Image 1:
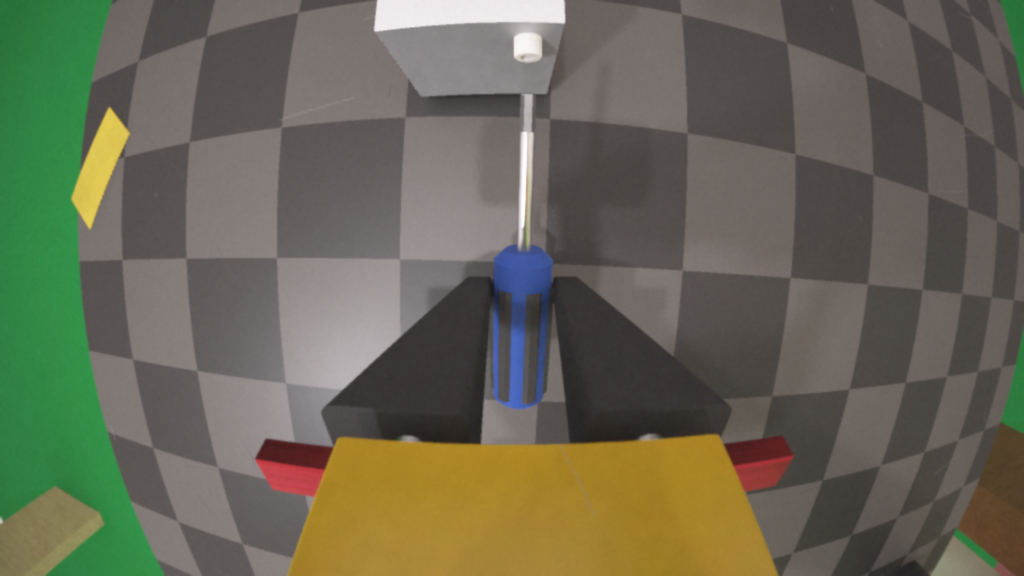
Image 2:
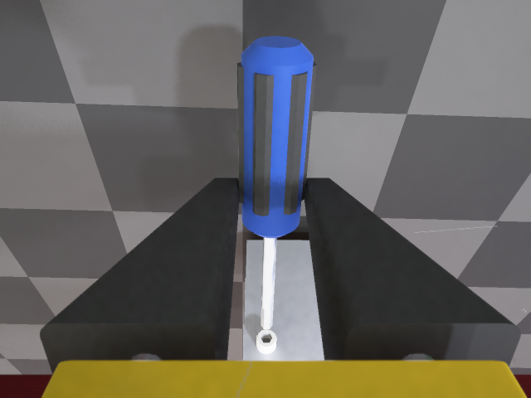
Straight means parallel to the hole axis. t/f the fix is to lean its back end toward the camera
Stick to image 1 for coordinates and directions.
true

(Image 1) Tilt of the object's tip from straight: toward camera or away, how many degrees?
Toward, 15.1°

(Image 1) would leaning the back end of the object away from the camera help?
no

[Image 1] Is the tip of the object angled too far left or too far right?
Too far right

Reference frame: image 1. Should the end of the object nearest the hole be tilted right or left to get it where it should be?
left
